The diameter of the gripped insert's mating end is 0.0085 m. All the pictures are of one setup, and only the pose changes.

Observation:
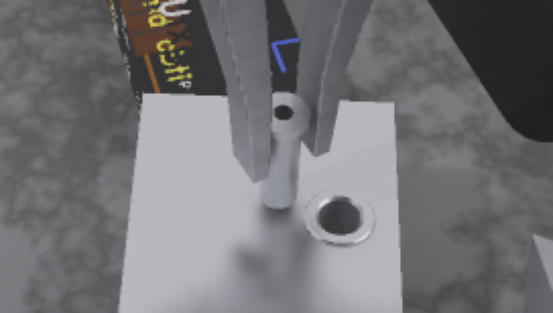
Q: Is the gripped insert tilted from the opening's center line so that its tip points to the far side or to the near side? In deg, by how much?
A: 0.0°
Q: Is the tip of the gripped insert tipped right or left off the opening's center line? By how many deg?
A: 0.0°
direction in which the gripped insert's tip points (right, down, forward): [-0.03, 0.60, 0.80]
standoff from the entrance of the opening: 1.5 mm

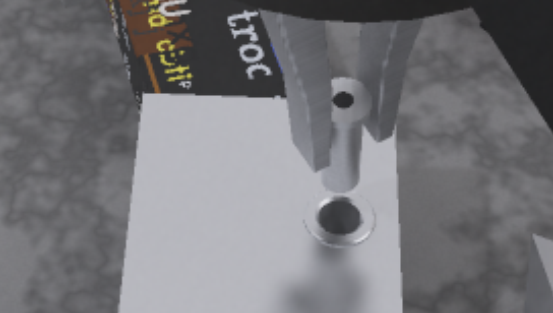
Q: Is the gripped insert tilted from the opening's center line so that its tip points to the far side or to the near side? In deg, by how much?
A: far side, 5.0°
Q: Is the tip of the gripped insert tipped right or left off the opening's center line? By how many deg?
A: right, 2.3°
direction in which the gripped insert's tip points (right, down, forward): [0.02, 0.54, 0.84]
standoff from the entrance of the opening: 11.7 mm

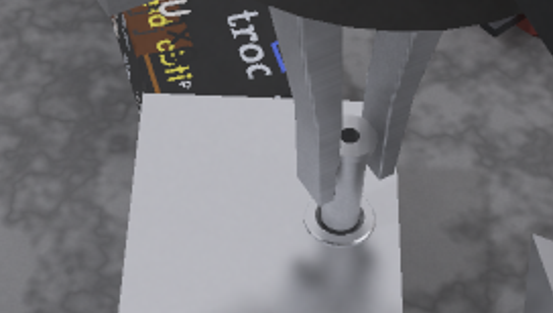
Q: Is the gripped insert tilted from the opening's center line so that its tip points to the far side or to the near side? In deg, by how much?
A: 0.0°
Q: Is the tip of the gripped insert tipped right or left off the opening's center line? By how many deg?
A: 0.0°
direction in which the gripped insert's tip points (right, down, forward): [-0.03, 0.60, 0.80]
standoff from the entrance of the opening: 0.1 mm
